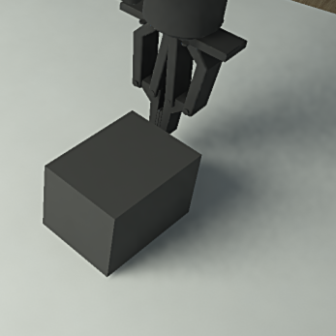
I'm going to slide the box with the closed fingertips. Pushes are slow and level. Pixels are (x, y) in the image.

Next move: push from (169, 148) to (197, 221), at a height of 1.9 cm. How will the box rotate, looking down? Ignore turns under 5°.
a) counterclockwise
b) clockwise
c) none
b

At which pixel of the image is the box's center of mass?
(120, 190)
